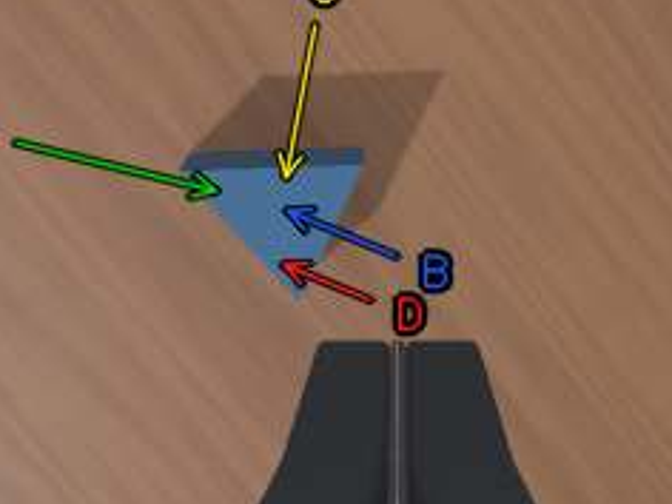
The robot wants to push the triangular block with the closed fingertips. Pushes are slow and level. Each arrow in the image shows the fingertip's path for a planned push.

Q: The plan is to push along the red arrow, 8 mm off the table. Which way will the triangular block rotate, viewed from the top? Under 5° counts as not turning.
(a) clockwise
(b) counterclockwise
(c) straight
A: a
